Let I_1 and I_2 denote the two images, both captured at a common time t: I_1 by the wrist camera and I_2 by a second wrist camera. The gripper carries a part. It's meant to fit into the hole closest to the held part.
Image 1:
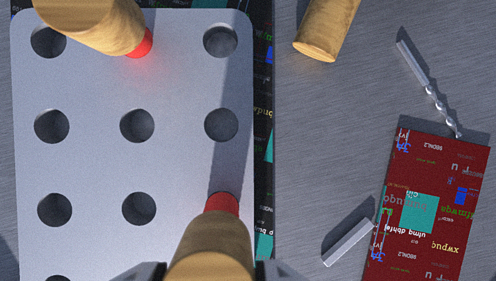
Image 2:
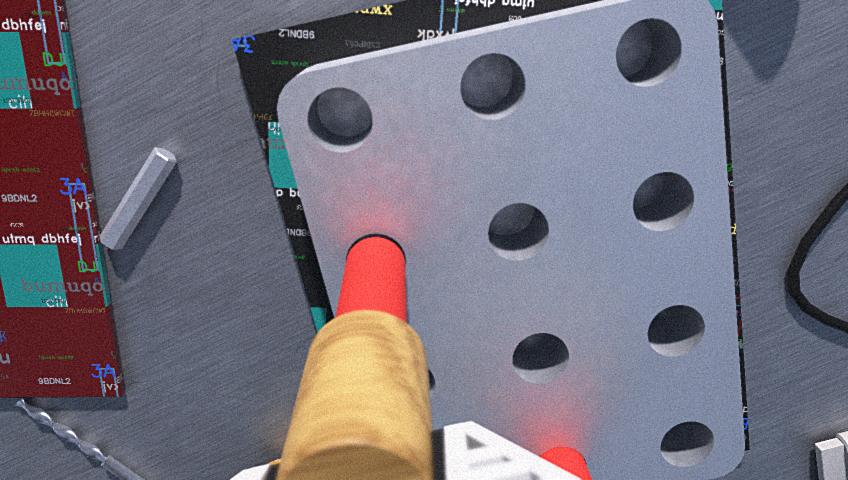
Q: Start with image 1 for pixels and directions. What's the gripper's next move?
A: It's lined up and straight, so guide it straight in.
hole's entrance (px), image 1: (222, 207)
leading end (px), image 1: (221, 208)
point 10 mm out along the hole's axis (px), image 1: (221, 212)
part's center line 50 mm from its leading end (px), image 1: (217, 238)
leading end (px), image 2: (375, 265)
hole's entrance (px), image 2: (376, 262)
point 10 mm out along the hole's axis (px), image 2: (374, 275)
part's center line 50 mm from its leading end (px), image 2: (368, 349)
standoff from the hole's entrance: 3 mm
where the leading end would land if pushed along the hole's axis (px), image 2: (376, 262)
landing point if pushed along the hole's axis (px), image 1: (222, 207)
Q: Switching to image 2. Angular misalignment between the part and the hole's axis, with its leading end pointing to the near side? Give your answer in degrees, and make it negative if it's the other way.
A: 0
